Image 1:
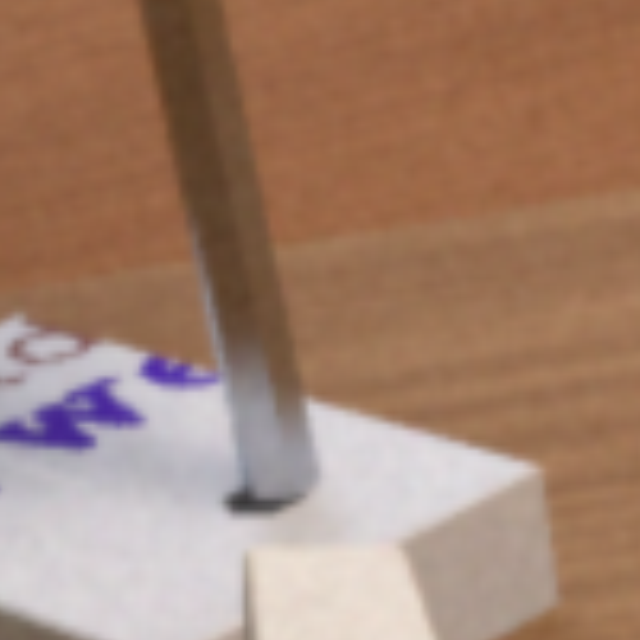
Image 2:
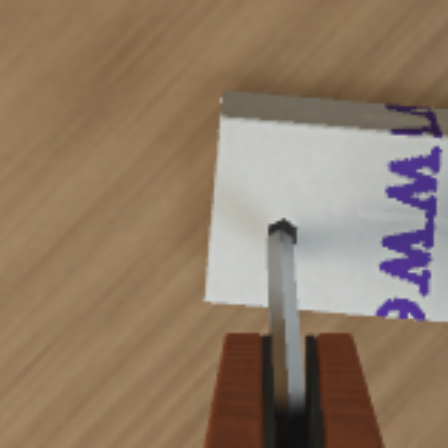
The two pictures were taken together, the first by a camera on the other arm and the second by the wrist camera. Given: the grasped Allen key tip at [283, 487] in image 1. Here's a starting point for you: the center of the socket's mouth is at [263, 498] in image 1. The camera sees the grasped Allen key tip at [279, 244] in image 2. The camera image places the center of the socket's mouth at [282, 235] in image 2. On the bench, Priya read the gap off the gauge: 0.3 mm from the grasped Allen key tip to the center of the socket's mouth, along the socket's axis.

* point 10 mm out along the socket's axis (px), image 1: [237, 347]
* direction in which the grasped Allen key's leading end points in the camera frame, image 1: [0.18, 0.87, 0.46]
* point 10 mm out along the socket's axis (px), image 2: [284, 274]
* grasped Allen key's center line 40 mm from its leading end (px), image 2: [289, 423]
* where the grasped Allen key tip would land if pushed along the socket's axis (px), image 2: [279, 243]
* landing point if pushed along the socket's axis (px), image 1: [284, 491]

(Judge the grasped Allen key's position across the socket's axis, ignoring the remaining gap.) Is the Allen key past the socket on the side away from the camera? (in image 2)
Yes

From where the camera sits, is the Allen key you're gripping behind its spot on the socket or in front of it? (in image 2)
Behind

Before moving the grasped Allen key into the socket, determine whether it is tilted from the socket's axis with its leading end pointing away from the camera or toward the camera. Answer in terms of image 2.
away

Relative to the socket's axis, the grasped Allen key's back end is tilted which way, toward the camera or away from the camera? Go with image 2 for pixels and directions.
toward
